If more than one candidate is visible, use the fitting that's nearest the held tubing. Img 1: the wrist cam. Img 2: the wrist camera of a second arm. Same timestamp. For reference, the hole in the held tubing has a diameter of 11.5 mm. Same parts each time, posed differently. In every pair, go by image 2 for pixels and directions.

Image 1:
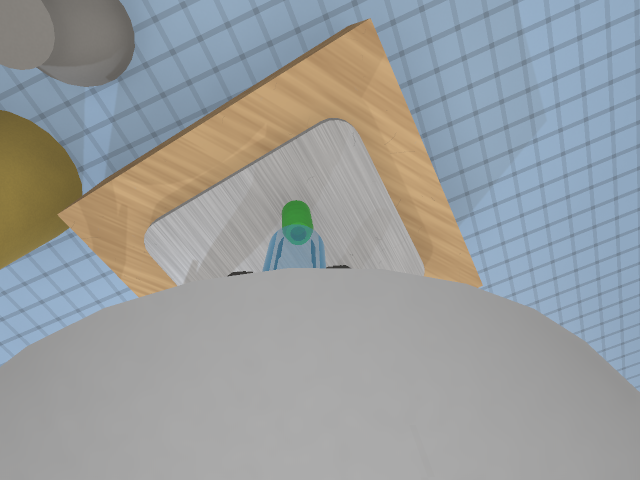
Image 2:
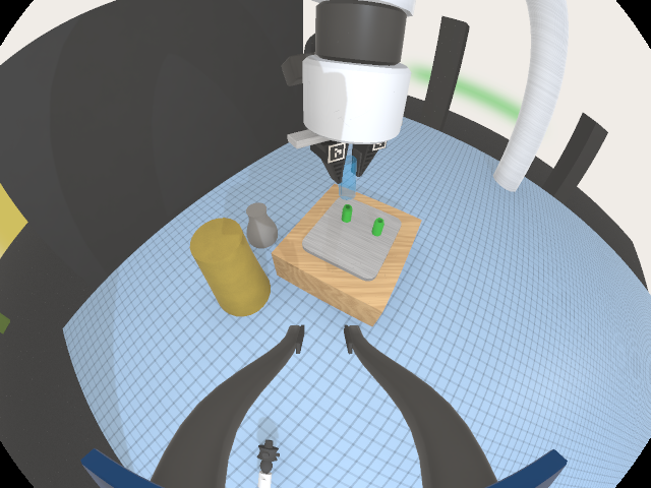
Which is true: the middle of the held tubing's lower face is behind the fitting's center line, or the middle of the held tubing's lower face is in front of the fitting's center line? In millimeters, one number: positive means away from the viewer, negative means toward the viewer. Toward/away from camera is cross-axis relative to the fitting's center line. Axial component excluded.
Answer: 1
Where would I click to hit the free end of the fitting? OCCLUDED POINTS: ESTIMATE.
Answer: [347, 207]

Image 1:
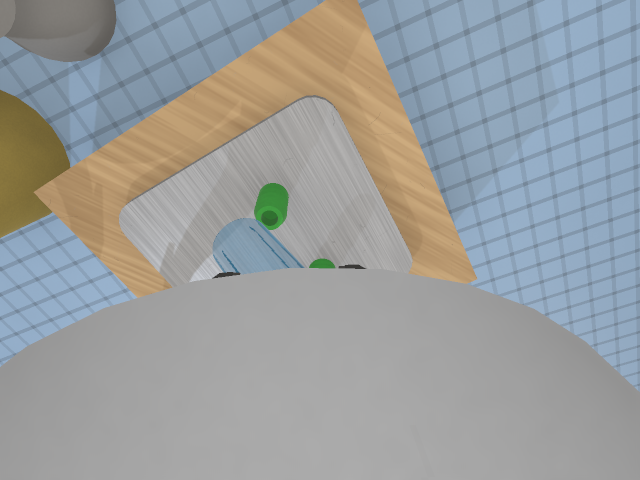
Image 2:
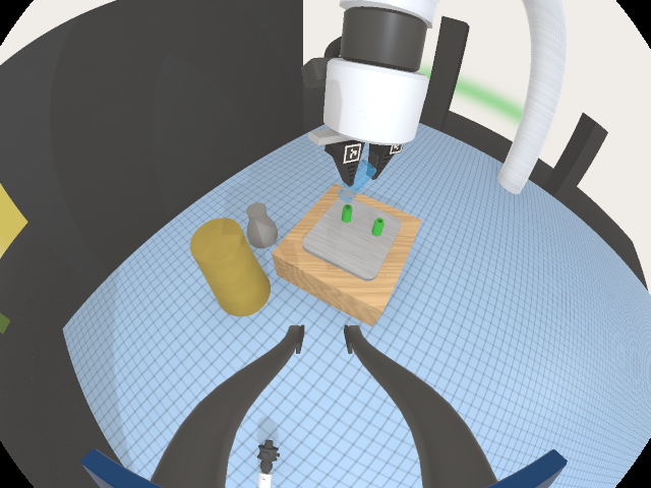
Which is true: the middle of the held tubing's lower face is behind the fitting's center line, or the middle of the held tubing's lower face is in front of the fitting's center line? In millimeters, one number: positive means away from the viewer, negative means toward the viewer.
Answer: -5
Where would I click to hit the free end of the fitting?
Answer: [347, 207]

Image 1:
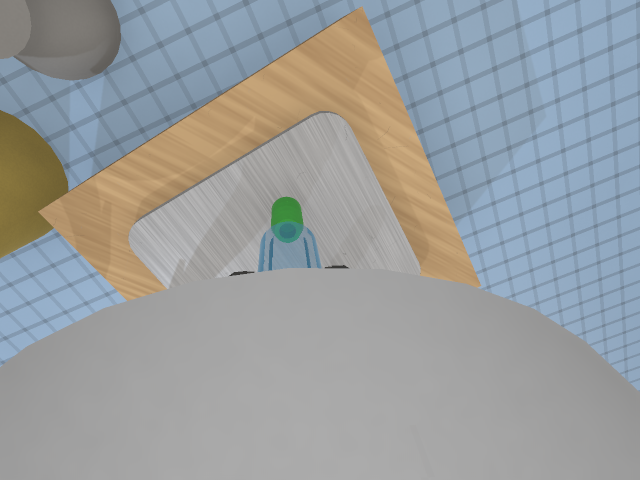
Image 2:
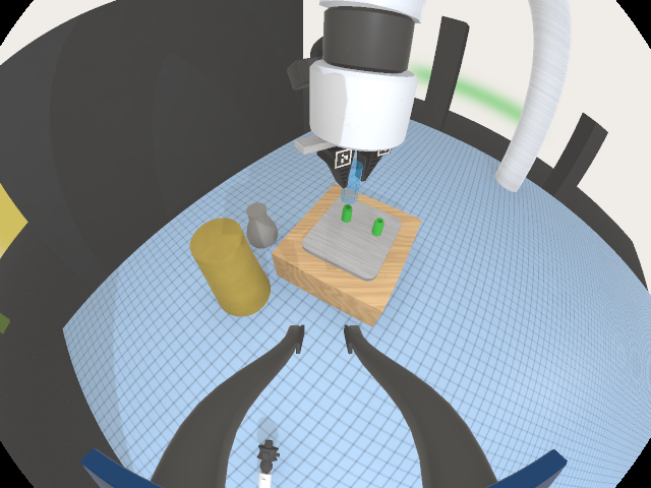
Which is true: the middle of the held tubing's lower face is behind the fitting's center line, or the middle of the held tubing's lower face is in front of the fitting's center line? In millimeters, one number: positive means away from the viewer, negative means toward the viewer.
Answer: 0
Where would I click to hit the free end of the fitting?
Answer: [347, 207]

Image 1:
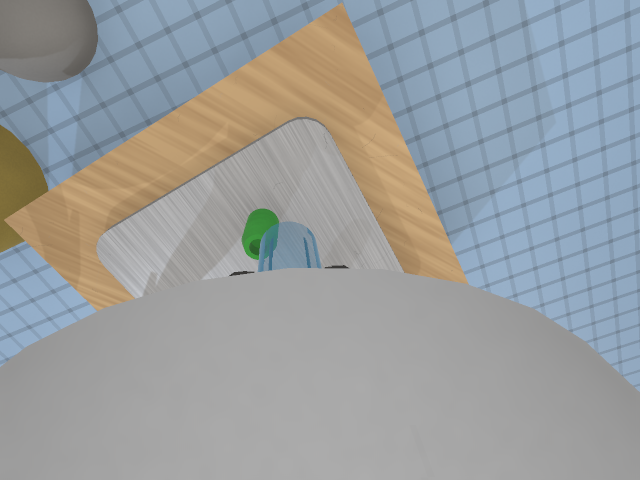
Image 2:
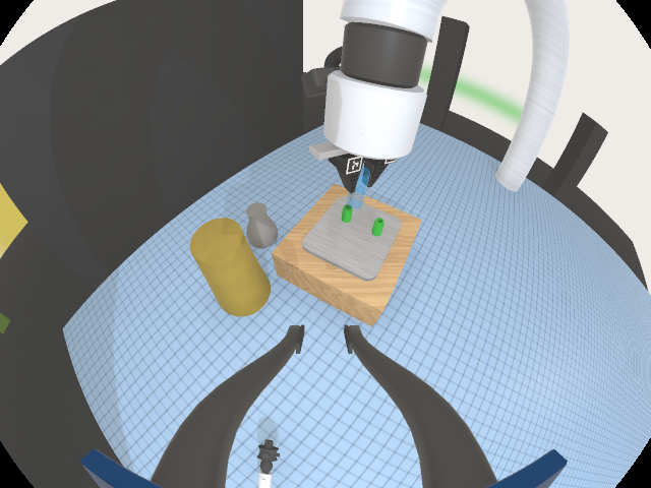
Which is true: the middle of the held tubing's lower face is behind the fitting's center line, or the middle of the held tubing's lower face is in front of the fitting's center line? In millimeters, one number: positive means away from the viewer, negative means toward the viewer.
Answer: 6
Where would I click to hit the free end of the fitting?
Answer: [347, 207]

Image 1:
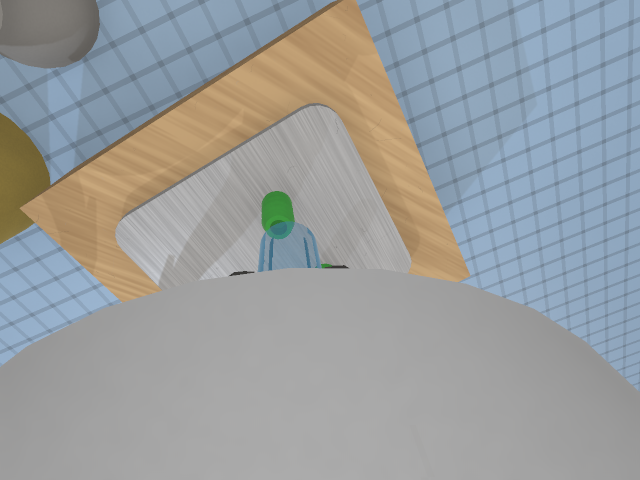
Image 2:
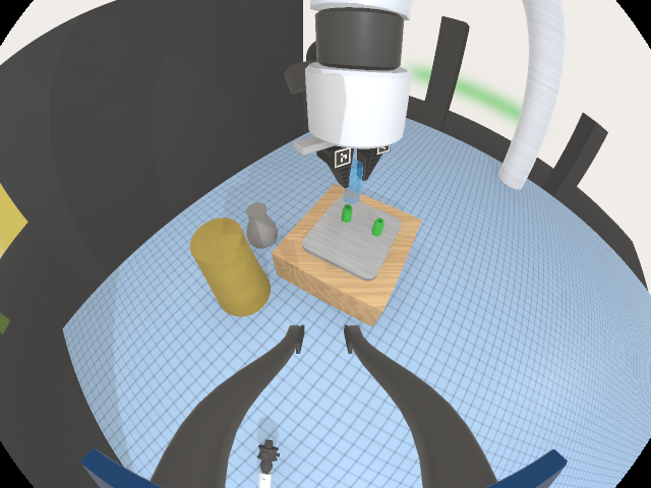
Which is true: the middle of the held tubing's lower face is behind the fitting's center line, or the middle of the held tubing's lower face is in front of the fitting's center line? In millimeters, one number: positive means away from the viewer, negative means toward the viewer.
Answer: 1
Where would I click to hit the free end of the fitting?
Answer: [347, 207]
